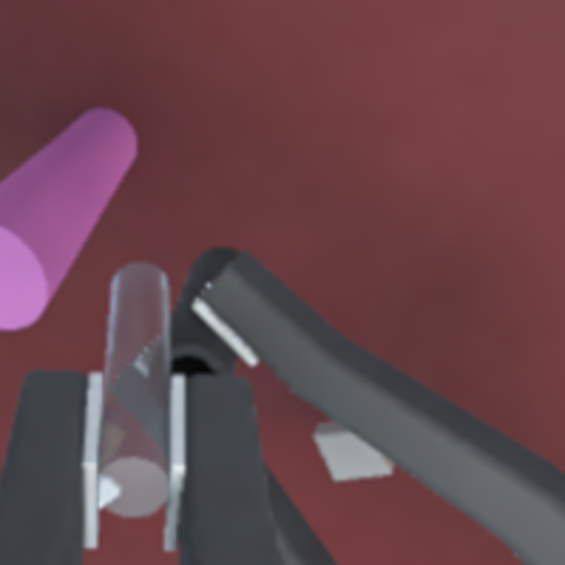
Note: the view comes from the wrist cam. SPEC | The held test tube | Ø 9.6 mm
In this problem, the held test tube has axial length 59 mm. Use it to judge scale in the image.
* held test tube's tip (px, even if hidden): (140, 285)
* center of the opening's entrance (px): (188, 383)
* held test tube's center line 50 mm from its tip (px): (134, 450)
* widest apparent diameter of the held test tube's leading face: 50 px
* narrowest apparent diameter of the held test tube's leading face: 45 px
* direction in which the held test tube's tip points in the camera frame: [0.05, -0.59, 0.81]
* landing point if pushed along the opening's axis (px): (157, 250)
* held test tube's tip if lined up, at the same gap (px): (174, 425)
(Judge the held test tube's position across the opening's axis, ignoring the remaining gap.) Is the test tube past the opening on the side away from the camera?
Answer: No
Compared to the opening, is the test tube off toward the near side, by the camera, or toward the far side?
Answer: Toward the near side, 23.3 mm.
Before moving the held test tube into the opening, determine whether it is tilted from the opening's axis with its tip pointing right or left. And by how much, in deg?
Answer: left, 10.6°
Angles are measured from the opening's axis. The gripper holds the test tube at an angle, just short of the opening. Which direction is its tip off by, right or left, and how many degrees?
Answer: Left, 10.6 degrees
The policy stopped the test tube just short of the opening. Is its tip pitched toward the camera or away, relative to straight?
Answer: Its tip is pitched toward the camera.
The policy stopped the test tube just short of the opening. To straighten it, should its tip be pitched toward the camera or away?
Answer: Its tip should be pitched away from the camera.
